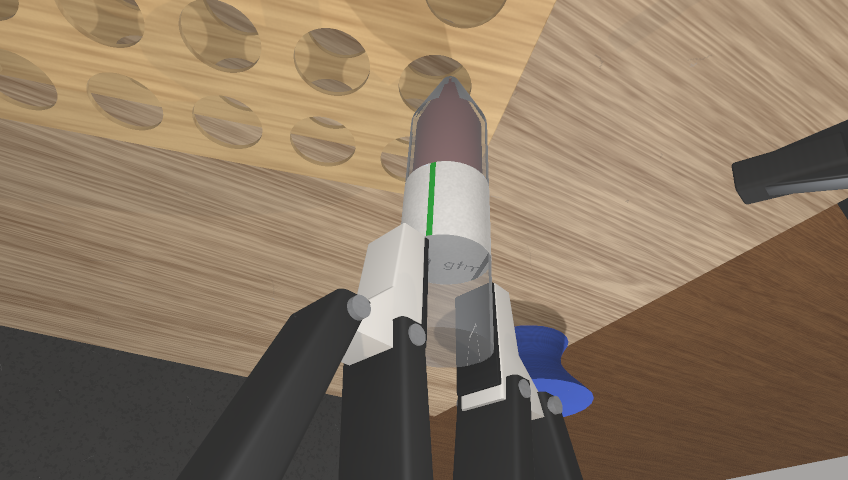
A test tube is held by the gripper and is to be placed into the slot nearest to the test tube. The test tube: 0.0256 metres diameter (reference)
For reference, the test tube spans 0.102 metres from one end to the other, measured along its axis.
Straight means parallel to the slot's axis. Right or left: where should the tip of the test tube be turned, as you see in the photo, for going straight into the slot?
left
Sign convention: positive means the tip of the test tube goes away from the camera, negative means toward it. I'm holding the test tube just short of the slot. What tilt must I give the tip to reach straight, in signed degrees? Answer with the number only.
3
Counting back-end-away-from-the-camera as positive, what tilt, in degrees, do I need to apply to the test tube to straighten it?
-3 degrees
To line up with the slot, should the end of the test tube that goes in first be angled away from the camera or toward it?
away
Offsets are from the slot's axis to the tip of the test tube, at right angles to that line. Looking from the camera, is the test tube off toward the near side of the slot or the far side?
Near side
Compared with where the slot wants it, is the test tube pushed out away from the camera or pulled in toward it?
Pulled in
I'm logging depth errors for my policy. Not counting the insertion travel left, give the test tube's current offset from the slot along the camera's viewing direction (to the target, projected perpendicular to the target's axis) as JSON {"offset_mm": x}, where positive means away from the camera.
{"offset_mm": -3}
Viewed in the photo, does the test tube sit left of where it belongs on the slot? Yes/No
No
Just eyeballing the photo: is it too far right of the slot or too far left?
It's too far right.
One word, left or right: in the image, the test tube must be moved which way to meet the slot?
left
